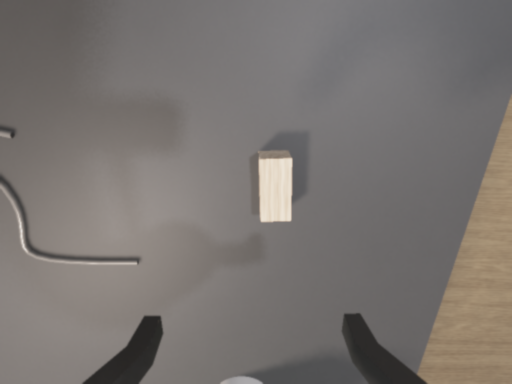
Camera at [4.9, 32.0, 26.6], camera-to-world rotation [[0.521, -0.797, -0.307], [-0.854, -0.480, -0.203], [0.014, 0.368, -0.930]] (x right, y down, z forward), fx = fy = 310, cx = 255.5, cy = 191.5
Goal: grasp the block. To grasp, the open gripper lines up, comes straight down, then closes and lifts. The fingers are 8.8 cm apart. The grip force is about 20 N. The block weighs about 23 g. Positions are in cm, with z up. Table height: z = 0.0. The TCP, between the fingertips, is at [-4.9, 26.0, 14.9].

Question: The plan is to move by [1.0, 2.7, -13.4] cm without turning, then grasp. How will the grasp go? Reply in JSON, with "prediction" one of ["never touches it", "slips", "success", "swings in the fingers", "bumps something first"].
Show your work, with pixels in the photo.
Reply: Open fingertips: [180, 185] and [282, 184]
Their height above the table: 1.4 cm
Way in: a finger hits the block at [284, 183].
Answer: {"prediction": "bumps something first"}
